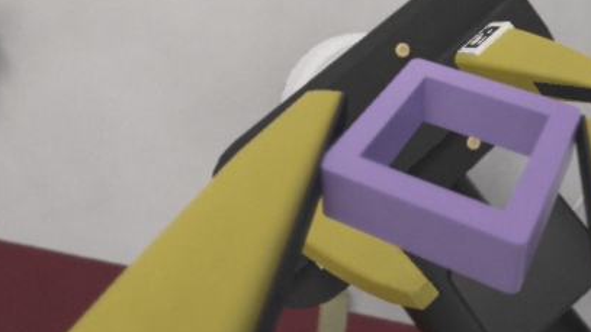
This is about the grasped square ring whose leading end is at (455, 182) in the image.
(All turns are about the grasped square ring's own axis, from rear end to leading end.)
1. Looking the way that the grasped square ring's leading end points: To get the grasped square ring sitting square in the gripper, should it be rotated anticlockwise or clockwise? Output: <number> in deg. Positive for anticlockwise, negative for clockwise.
19
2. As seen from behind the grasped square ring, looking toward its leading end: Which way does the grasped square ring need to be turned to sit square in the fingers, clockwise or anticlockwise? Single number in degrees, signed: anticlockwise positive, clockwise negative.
19
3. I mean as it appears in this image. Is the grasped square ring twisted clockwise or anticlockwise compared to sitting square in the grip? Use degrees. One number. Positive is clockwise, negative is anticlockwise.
19
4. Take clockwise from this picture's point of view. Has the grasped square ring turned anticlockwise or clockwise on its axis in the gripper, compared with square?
clockwise
